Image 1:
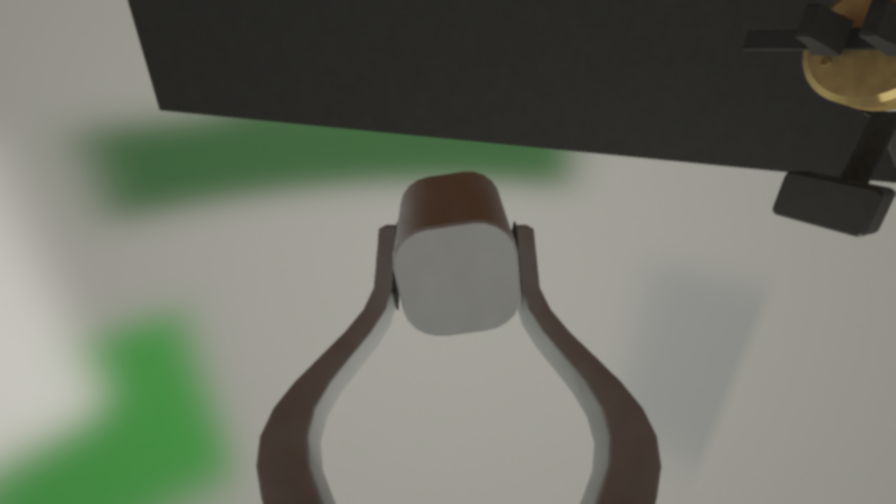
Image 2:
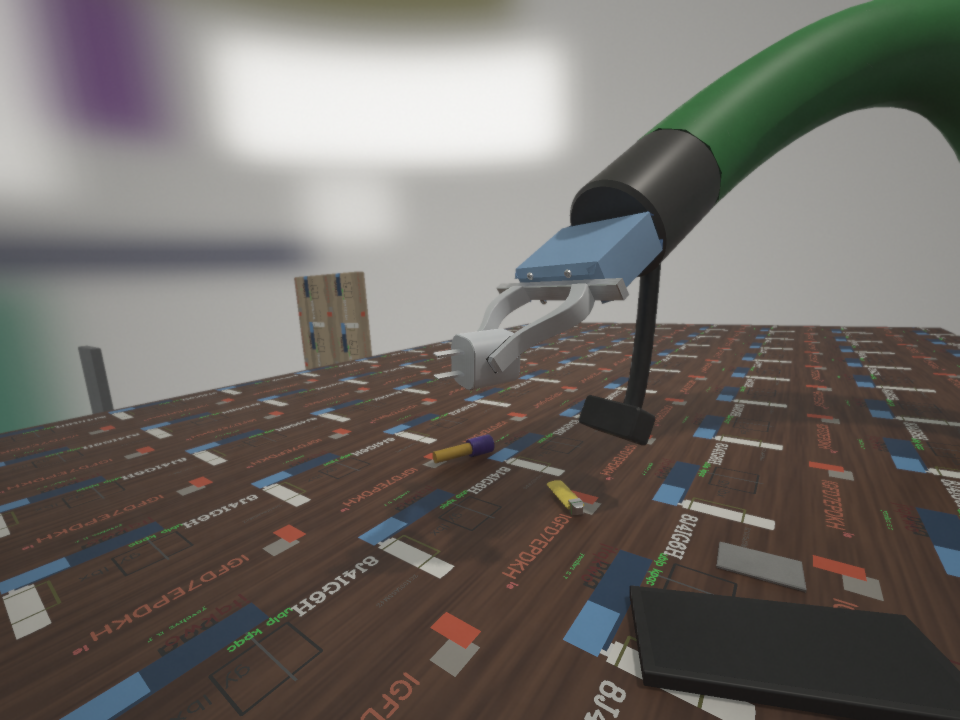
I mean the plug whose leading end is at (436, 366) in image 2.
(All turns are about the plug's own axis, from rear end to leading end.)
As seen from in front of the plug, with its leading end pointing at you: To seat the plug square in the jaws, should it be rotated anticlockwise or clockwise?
anticlockwise
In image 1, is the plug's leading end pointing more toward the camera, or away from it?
away
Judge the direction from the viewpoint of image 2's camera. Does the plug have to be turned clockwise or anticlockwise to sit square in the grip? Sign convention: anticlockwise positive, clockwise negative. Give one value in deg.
8
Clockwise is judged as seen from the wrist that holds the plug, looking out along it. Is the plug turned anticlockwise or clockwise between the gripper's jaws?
anticlockwise
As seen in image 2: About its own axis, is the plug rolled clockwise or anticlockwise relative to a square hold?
clockwise
